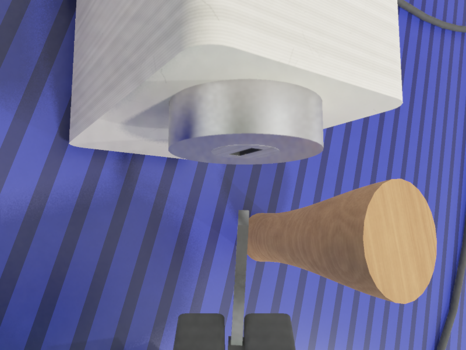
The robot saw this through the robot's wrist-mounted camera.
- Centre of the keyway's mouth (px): (245, 151)
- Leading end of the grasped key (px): (243, 210)
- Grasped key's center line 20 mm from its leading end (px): (237, 318)
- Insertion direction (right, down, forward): [0.00, -0.99, 0.12]
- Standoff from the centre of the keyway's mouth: 11 mm
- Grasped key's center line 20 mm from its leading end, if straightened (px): (243, 317)
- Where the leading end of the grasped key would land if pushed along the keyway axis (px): (243, 155)

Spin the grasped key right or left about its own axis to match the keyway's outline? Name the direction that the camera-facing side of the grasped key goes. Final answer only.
Right

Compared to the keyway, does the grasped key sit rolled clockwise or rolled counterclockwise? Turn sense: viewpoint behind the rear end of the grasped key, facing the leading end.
Counterclockwise

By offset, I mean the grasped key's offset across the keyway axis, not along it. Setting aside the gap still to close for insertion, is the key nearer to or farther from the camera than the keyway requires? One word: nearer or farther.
farther

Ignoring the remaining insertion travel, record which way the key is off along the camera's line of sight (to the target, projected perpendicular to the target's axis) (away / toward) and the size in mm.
Away, 4 mm

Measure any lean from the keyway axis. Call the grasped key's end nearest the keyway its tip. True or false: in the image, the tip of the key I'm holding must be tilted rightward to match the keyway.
False

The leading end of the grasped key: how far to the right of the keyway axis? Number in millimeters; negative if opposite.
0
